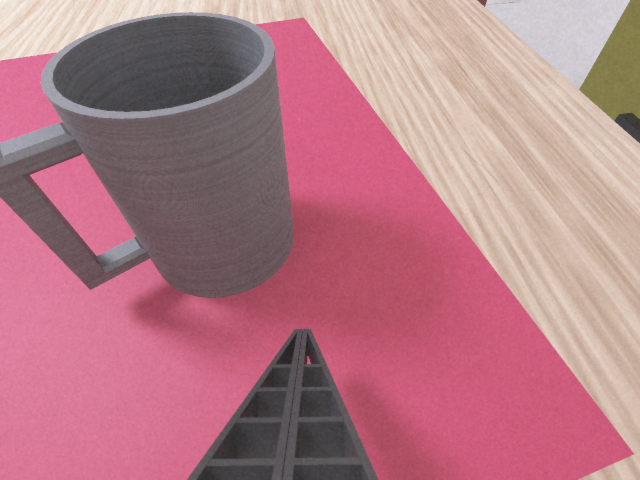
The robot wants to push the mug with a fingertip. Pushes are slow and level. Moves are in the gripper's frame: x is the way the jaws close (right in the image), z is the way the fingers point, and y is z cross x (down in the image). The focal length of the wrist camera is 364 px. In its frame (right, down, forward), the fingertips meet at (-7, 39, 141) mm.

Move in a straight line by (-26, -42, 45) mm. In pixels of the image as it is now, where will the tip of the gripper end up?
(252, 223)

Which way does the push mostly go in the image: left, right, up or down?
up

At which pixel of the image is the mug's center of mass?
(193, 184)

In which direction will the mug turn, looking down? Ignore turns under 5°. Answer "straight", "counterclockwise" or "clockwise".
counterclockwise

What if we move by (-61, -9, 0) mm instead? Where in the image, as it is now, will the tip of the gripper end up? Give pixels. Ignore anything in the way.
(143, 319)

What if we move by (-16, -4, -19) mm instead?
(251, 352)

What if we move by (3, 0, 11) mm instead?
(311, 328)

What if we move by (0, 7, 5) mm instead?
(303, 350)

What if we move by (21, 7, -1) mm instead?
(358, 358)

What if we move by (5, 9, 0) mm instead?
(315, 362)
